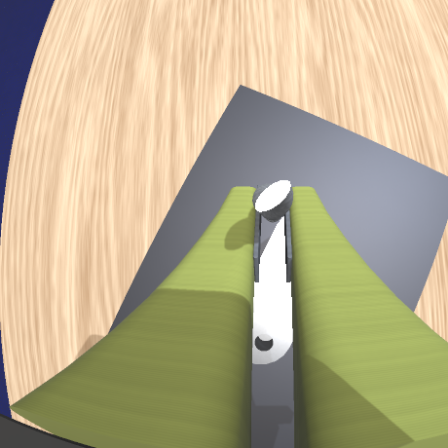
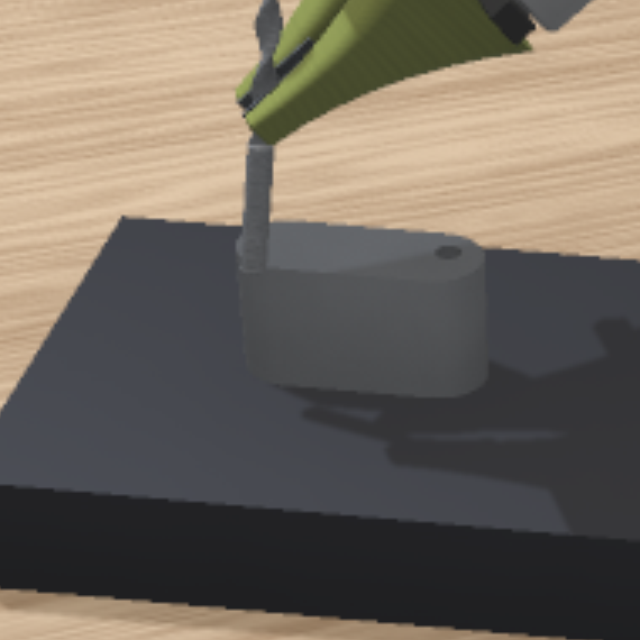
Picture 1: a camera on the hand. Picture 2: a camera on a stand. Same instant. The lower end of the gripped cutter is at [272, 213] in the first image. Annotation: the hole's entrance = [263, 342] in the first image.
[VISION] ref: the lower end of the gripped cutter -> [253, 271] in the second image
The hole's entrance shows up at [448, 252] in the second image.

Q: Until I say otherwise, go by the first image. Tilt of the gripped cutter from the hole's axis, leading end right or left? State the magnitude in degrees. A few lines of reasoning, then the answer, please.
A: Leading end at [272, 213]
50 mm back along its center line: [272, 205]
If it were straight, that would be at [268, 172]
The difference has a component of 4.2 px right
At about 5.01 px/mm, that's 4.2 / 5.01 = 0.8 mm
Its back end leans asin(0.8 / 50) = 1° that way, so its leading end points left
=> left, 1°
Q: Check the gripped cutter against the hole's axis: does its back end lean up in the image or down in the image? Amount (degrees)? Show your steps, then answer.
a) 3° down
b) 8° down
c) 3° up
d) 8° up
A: Leading end at [272, 213]
50 mm back along its center line: [272, 205]
If it were straight, that would be at [268, 172]
The difference has a component of 32.6 px down in the image
At about 4.86 px/mm, that's 32.6 / 4.86 = 6.7 mm
Its back end leans asin(6.7 / 50) = 8° that way, so its leading end points up in the image
=> b
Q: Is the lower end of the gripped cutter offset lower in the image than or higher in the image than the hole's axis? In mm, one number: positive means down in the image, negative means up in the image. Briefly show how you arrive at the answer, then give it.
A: Leading end at [272, 213], hole at [263, 342]
Gap along the axis ≈ 0.5 mm
Pushed straight in, it lands at [272, 214]
Its miss has a component of 130.1 px up in the image
Scale that way ≈ 2.94 px/mm
Offset = 130.1 / 2.94 = 44.3 mm
=> -44.3
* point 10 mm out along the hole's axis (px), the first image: [262, 348]
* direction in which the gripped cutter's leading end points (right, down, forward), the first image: [0.00, 0.17, 0.98]
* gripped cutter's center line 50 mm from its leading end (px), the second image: [265, 69]
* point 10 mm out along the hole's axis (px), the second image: [446, 214]
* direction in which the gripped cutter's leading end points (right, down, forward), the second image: [-0.17, 0.85, 0.50]
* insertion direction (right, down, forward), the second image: [-0.06, 0.82, 0.57]
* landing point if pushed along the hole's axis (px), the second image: [253, 273]
